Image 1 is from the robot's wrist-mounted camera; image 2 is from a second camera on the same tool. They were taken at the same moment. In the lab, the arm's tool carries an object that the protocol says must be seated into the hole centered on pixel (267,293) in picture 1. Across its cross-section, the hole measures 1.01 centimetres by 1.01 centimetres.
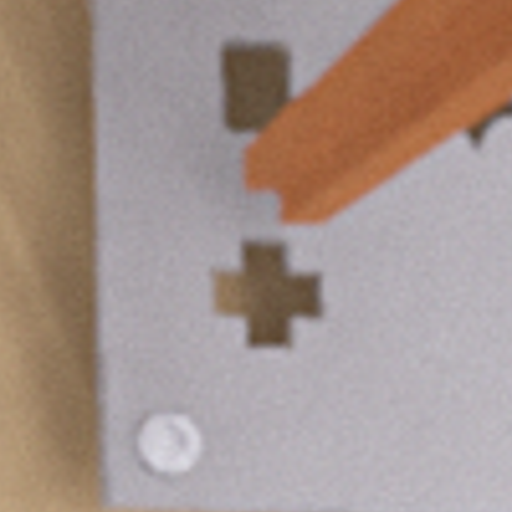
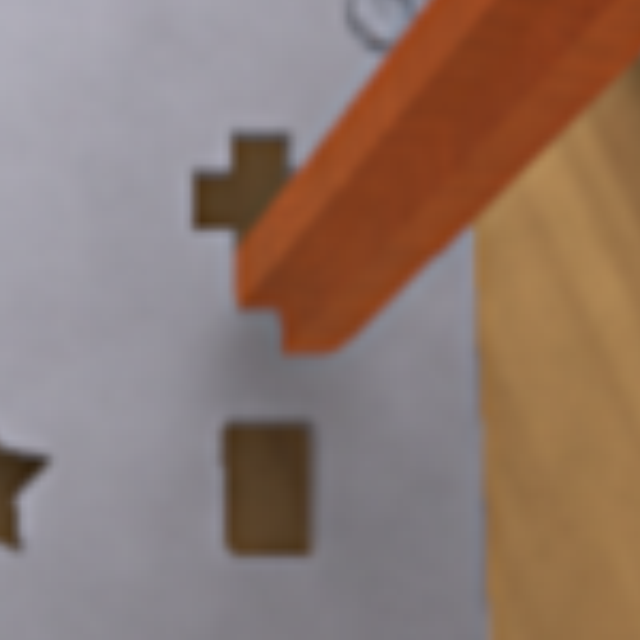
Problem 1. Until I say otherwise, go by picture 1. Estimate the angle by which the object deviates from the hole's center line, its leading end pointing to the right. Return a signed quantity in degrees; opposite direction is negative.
1
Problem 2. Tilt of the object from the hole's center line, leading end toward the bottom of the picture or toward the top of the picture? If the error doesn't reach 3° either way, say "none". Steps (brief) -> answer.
Leading end at (295, 173)
30 mm back along its center line: (405, 84)
If it were straight, that would be at (407, 66)
The difference has a component of 17.4 px toward the bottom of the picture
At about 13.59 px/mm, that's 17.4 / 13.59 = 1.3 mm
Its back end leans asin(1.3 / 30) = 2° that way, so its leading end points toward the top of the picture
Final answer: none
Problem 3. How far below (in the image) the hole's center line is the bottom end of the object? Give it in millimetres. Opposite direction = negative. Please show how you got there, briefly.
Leading end at (295, 173), hole at (267, 293)
Gap along the axis ≈ 10.5 mm
Pushed straight in, it lands at (265, 202)
Its miss has a component of 91.1 px toward the top of the picture
Scale that way ≈ 10.81 px/mm
Offset = 91.1 / 10.81 = 8.4 mm
Final answer: -8.4
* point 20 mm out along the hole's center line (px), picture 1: (329, 246)
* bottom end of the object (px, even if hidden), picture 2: (302, 285)
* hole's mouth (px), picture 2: (263, 201)
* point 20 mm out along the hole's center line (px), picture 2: (339, 111)
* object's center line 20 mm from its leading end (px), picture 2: (393, 184)
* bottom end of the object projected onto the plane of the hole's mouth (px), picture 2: (263, 322)
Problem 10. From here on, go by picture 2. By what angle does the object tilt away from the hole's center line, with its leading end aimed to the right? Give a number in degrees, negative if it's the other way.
-1
